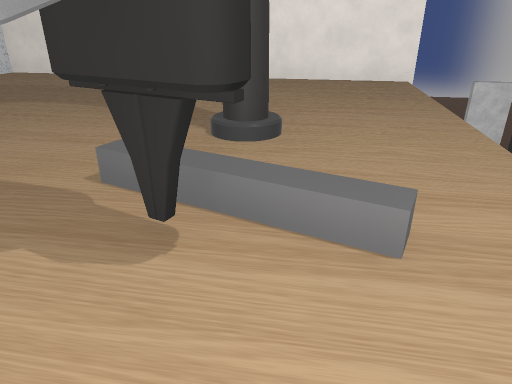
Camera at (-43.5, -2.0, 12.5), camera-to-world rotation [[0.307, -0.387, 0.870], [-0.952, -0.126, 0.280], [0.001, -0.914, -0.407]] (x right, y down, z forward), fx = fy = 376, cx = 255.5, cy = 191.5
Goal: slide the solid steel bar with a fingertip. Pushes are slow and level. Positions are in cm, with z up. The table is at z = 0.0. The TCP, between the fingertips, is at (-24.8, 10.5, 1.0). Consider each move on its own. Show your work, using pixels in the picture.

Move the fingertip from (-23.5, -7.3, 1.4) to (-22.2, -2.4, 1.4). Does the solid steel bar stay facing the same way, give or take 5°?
Center of mass: (233, 185)
Path: (462, 247) to (370, 223)
The line of the push goes through the center of mass.
That leaves almost no lever to turn it.
Answer: Yes

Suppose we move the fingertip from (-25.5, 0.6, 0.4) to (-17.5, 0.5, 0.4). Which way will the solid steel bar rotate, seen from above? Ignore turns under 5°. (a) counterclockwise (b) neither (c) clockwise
Center of mass: (233, 185)
Path: (310, 257) to (330, 200)
Looking along the push, its line passes 7.0 cm right of the center of mass.
Pushing on the right turns it counterclockwise.
Answer: a
